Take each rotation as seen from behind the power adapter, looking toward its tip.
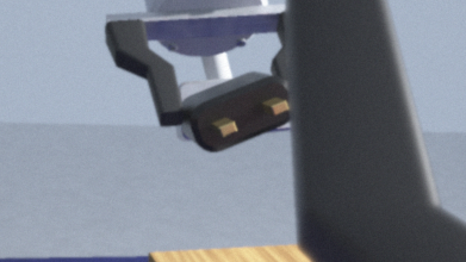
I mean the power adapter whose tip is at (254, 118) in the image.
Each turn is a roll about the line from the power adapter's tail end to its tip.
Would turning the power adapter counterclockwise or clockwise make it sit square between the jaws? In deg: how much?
Counterclockwise, 17 deg
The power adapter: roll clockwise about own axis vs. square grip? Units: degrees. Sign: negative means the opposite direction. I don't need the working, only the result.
17
